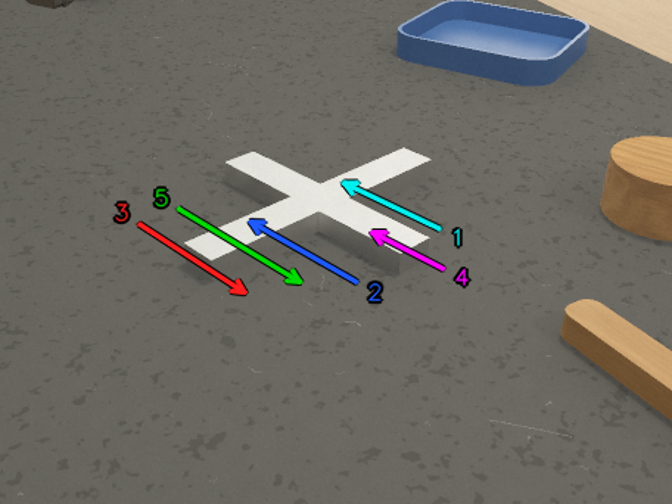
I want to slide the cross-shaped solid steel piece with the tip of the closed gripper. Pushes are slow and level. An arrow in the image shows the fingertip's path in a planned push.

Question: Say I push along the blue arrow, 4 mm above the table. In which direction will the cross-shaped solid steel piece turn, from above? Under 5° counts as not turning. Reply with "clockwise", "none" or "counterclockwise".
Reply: clockwise

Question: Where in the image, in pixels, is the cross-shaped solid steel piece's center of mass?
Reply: (319, 207)

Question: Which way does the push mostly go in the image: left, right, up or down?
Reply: left

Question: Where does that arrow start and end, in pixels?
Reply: From (356, 281) to (250, 221)
